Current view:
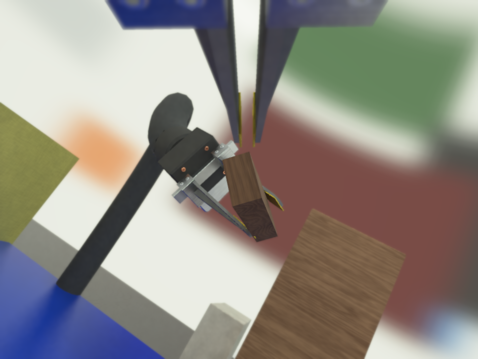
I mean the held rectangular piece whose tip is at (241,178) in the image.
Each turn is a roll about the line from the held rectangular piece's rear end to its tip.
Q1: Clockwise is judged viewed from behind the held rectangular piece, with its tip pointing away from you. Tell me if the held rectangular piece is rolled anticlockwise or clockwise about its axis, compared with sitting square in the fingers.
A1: Anticlockwise
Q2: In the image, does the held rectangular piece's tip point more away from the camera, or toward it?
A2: Toward
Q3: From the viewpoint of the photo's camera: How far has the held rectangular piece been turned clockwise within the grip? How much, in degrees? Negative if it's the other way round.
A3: 30.7
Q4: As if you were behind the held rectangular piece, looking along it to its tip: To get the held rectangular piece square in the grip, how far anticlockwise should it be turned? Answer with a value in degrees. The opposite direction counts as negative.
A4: -30.7
